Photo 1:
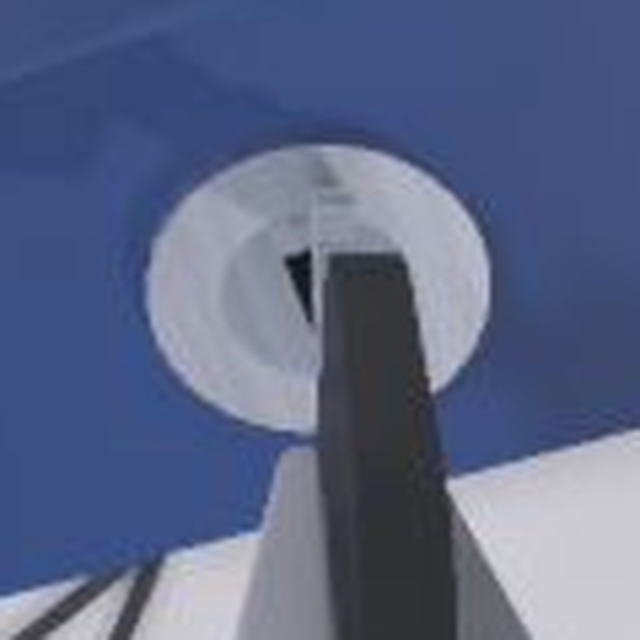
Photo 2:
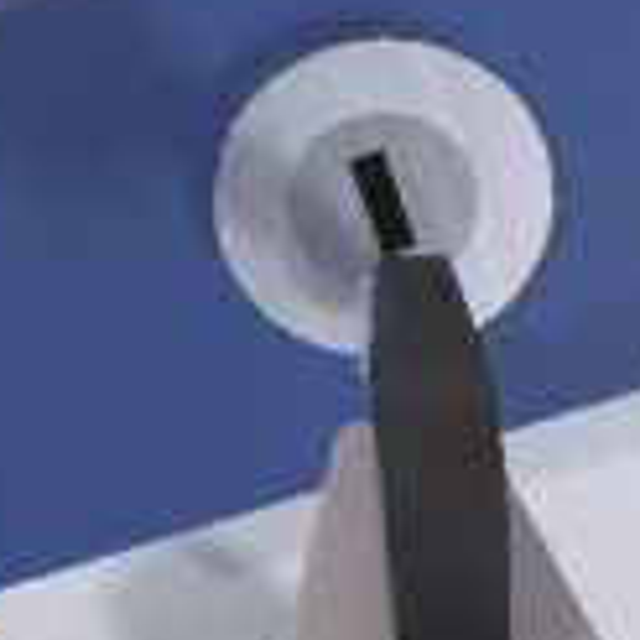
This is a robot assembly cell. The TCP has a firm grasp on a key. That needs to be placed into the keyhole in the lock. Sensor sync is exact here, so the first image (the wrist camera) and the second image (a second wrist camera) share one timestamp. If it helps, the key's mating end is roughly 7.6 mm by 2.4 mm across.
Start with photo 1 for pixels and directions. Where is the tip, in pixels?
x=329, y=203

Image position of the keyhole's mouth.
x=317, y=296

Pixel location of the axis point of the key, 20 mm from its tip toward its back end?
x=350, y=407

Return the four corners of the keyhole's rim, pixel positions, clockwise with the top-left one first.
x=281, y=257, x=318, y=245, x=353, y=335, x=317, y=345

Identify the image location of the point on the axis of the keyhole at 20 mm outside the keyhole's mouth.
x=337, y=493

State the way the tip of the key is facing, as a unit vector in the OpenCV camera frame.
[0.03, -0.50, 0.87]

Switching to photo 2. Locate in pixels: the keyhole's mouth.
x=382, y=203

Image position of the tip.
x=374, y=310

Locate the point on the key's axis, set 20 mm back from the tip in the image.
x=399, y=443

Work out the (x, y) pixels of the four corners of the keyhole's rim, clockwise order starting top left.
x=346, y=160, x=383, y=147, x=418, y=246, x=382, y=257

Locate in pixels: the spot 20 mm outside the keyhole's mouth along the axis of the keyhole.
x=409, y=332

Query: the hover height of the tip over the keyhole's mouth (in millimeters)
0.7

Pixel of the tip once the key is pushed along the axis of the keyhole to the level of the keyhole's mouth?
x=373, y=305

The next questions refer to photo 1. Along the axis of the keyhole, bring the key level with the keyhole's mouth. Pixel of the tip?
x=328, y=198

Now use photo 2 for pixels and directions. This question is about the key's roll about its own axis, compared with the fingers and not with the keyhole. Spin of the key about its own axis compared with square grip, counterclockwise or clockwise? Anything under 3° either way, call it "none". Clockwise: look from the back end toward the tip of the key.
none

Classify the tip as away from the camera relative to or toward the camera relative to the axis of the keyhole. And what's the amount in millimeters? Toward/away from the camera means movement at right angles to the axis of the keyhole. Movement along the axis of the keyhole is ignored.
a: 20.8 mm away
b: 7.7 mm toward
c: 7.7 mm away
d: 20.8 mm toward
c

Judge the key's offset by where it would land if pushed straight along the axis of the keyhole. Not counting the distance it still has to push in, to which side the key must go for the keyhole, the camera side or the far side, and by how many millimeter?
To the camera side, 7.7 mm.

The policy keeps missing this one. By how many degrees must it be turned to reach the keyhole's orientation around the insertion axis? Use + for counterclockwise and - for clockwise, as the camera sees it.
20°

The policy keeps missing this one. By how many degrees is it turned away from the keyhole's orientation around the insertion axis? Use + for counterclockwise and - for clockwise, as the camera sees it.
-20°

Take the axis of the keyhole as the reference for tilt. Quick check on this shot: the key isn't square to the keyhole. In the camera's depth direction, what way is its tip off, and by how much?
Away from the camera, 3°

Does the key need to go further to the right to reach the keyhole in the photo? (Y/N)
Y

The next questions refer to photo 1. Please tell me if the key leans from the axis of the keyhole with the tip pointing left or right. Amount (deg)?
1° right
